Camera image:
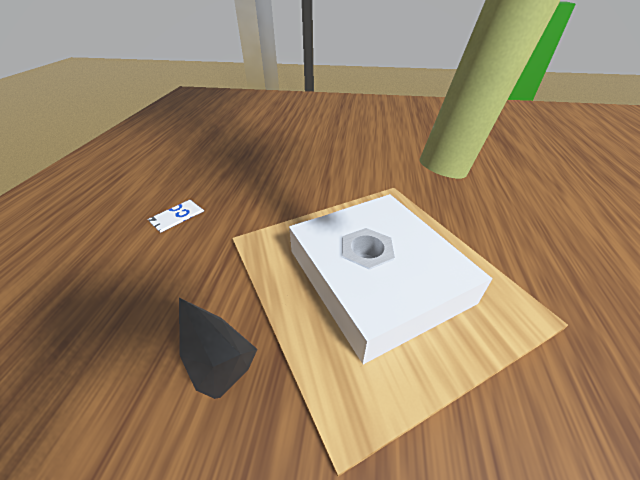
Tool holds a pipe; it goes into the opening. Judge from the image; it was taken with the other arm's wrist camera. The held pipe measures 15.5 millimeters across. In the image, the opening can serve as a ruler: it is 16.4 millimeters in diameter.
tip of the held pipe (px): (442, 166)
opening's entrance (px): (367, 246)
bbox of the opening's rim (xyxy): [351, 235, 384, 258]
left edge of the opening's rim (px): (351, 243)
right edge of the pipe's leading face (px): (466, 173)
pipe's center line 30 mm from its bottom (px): (492, 61)
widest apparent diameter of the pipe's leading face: 50 px
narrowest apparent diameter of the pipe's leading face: 16 px
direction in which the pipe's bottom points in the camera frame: [-0.19, 0.77, 0.61]
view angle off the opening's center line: 47°
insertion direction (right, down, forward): [0.01, 0.74, 0.67]
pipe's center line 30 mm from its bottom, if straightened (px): (474, 60)
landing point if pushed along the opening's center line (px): (410, 277)
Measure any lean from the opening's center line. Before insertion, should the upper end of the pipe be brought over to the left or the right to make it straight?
left
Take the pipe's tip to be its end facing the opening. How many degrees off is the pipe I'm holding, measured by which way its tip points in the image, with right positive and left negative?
-9°
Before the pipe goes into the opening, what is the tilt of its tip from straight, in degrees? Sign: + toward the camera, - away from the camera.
+7°
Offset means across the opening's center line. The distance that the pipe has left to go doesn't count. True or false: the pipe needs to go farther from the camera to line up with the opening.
True
